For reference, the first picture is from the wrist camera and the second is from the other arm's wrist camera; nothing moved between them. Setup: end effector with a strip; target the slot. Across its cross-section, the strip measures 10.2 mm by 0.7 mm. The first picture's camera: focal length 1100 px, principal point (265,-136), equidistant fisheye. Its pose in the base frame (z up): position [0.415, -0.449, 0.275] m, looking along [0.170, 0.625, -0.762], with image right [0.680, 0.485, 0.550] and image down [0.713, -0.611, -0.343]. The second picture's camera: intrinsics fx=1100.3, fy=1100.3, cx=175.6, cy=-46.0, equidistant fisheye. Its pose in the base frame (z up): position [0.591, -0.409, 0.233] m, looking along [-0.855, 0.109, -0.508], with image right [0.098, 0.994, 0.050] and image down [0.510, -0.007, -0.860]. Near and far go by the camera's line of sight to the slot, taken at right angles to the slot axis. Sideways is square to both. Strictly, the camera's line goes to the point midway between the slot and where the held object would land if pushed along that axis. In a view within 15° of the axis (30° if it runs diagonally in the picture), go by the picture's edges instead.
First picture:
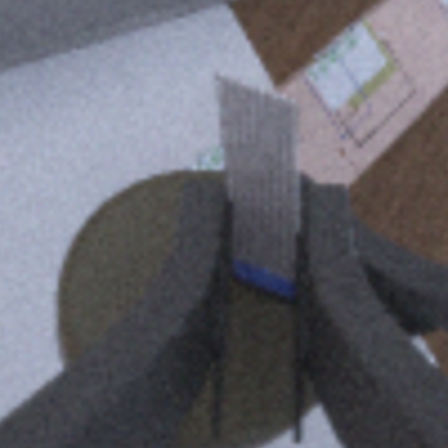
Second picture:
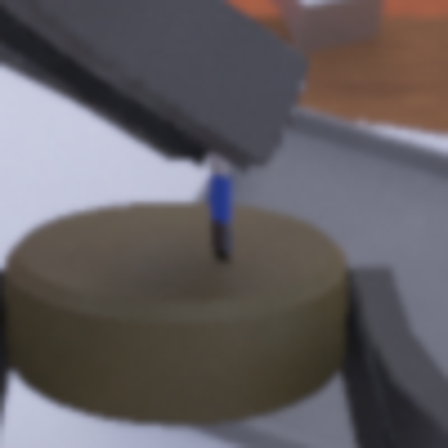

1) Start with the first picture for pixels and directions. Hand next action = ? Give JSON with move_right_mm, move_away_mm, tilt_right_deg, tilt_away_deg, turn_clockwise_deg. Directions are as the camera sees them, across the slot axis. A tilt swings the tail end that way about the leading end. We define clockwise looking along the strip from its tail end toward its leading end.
{"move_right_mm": -5.0, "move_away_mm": 1.1, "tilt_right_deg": 13, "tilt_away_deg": 0, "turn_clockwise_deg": 11}
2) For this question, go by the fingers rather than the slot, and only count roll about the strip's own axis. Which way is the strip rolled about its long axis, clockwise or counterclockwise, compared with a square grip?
clockwise
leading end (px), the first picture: (266,295)
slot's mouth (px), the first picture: (240,277)
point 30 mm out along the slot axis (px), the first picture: (275,209)
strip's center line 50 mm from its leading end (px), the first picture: (258,127)
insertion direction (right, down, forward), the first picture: [-0.18, 0.63, 0.76]
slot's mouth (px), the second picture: (221,248)
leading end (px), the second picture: (221,249)
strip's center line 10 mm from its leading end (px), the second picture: (219,174)
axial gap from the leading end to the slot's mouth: 1.5 mm
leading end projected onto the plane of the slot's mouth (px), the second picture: (221,260)
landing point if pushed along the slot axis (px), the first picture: (264,298)
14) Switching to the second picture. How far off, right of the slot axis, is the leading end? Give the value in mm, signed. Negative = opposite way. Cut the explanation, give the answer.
-0.1
